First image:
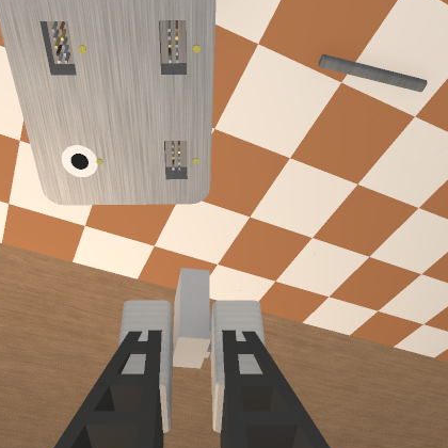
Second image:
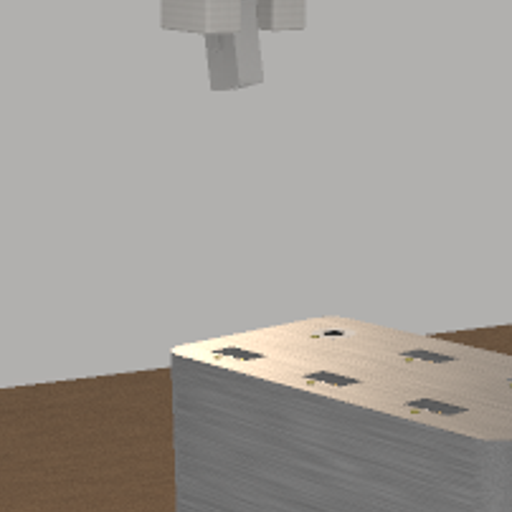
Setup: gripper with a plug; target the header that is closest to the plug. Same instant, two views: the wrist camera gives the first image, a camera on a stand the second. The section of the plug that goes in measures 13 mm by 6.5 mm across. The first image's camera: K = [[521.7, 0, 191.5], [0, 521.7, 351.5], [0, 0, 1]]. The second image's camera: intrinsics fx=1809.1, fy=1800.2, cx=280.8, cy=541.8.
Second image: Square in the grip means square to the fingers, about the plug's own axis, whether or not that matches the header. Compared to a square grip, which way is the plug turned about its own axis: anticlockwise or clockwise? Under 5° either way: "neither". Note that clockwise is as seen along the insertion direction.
Clockwise
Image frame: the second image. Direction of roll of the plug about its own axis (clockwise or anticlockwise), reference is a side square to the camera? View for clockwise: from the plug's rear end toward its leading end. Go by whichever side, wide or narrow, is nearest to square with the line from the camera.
Anticlockwise
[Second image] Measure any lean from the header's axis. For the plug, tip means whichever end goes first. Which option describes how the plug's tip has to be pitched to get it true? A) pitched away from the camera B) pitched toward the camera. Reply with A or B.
A
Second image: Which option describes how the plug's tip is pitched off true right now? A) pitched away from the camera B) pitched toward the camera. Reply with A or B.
B
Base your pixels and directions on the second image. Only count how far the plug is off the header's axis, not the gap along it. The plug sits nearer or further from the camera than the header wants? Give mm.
Nearer, 7.8 mm.
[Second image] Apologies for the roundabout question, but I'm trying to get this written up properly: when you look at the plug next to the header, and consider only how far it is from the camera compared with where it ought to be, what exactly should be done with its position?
Move it farther from the camera
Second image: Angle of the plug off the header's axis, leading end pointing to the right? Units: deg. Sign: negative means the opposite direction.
6
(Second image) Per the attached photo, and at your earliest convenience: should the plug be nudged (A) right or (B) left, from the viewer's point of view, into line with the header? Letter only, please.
B
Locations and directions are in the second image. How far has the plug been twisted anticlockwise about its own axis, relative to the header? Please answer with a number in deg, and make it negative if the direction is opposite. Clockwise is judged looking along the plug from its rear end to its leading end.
-8
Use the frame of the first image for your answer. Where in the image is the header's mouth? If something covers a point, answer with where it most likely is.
(176, 160)
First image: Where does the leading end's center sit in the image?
(191, 284)
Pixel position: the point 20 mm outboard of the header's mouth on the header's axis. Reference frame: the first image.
(175, 197)
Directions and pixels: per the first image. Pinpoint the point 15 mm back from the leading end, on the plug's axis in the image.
(190, 339)
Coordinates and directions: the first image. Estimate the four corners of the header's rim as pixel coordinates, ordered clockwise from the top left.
(164, 140), (187, 140), (187, 179), (165, 179)
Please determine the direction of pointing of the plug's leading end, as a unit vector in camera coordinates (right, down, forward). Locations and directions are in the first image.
[0.02, -0.89, 0.46]
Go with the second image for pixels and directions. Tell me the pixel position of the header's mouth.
(238, 353)
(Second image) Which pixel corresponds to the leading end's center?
(237, 87)
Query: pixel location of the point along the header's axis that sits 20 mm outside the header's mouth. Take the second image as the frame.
(236, 272)
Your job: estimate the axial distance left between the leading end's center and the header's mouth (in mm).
64.5 mm
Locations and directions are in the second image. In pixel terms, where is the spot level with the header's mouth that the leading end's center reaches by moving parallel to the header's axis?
(243, 361)
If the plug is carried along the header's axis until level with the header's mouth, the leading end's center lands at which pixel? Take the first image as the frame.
(188, 140)
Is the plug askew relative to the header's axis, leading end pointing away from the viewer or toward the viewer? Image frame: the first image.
Toward
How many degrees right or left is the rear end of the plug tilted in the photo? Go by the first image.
2° left.
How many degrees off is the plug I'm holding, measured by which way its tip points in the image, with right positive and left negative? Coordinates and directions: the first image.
2°
